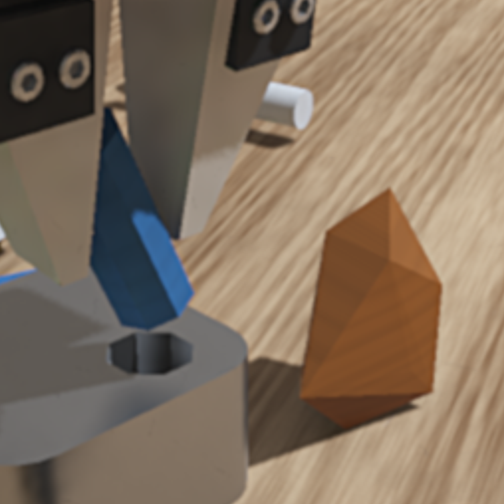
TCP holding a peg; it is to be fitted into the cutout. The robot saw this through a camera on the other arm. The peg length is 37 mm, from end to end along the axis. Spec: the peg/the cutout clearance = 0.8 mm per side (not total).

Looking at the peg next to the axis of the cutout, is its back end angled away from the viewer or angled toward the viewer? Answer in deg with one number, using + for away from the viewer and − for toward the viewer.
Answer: -15
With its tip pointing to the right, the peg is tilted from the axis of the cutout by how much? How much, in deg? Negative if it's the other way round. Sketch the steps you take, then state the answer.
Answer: Tip at (154, 299)
20 mm back along its center line: (113, 216)
If it were straight, that would be at (148, 194)
The difference has a component of 36.5 px to the left
At about 5.86 px/mm, that's 36.5 / 5.86 = 6.2 mm
Its back end leans asin(6.2 / 20) = 18° that way, so its tip points to the right
Answer: 18
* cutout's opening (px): (150, 352)
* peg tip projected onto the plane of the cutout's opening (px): (156, 356)
